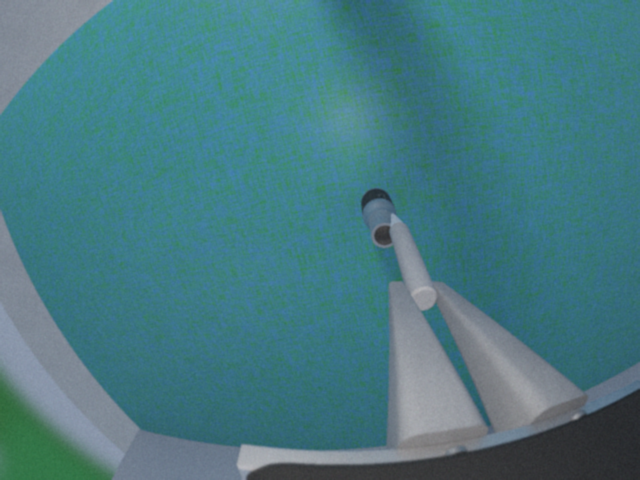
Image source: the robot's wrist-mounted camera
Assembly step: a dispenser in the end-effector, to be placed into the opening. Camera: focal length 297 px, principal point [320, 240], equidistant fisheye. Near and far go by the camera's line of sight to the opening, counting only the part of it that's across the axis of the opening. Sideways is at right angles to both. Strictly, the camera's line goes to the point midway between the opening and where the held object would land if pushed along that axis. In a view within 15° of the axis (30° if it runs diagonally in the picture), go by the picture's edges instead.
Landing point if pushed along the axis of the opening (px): [391, 211]
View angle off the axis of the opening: 24°

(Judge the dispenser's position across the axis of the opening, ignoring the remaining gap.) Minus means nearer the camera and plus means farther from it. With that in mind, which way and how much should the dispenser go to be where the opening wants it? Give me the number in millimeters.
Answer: +17.4 mm
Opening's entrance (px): [384, 235]
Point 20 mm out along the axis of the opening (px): [387, 246]
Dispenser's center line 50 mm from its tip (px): [403, 243]
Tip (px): [392, 214]
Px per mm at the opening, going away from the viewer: 1.2
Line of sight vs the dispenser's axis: 21°

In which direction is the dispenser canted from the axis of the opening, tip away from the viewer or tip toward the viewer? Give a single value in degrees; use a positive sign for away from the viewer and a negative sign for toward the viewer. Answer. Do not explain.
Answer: 0

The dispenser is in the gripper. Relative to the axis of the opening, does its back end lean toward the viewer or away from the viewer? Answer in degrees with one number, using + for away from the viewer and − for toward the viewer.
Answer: 0
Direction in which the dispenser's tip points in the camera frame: [0.10, -0.41, 0.91]
